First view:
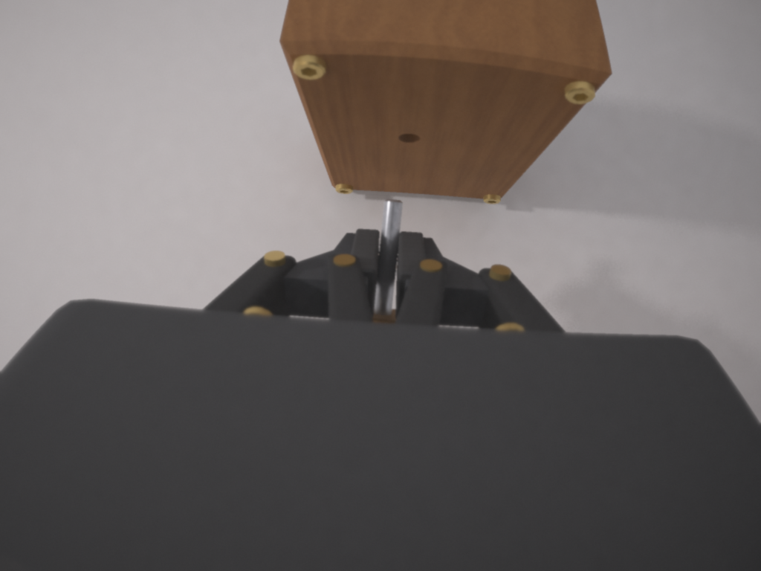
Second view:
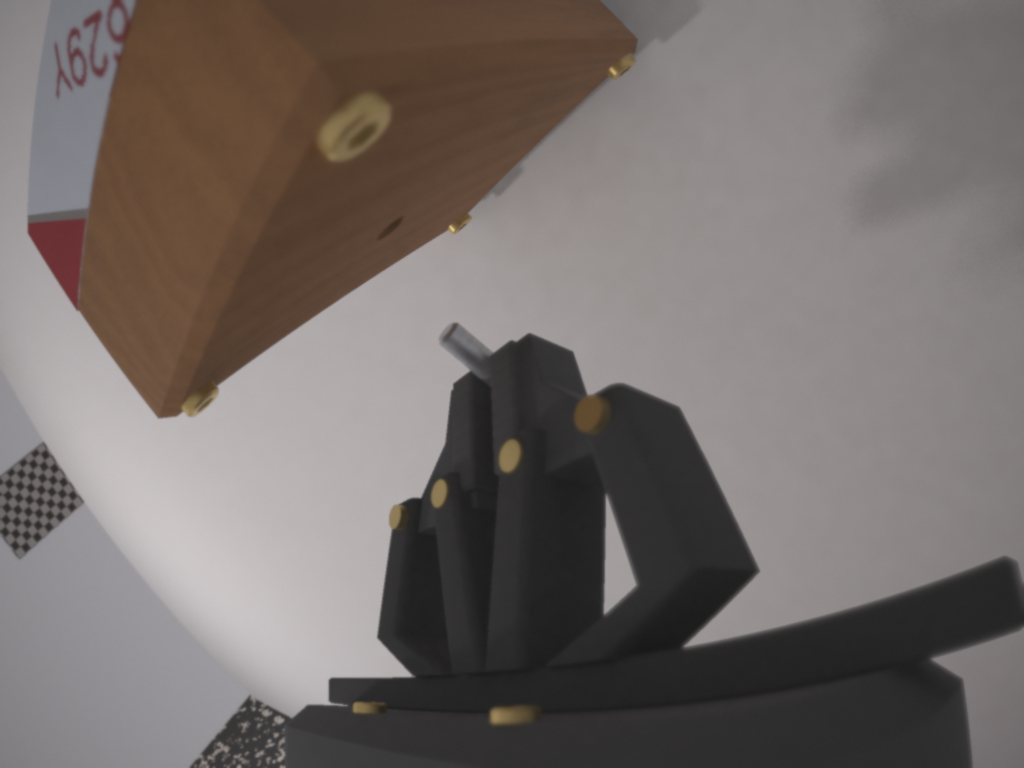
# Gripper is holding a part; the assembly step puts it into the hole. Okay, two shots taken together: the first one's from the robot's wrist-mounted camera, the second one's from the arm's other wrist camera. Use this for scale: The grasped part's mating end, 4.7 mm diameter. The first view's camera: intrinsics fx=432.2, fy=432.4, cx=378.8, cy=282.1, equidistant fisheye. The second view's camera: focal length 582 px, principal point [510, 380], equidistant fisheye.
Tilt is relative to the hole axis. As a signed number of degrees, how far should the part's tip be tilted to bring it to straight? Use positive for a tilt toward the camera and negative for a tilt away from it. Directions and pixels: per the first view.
-15°
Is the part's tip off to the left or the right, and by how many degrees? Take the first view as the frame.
The right, 2°
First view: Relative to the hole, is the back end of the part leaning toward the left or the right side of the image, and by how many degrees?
Toward the left side, 2 degrees
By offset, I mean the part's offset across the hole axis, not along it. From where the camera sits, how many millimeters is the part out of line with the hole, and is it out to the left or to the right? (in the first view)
3.2 mm, to the left
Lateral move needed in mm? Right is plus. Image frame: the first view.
3.2 mm
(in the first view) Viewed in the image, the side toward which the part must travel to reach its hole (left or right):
Right
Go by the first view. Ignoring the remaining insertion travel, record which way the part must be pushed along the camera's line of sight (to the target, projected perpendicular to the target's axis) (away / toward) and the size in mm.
Away, 3.0 mm
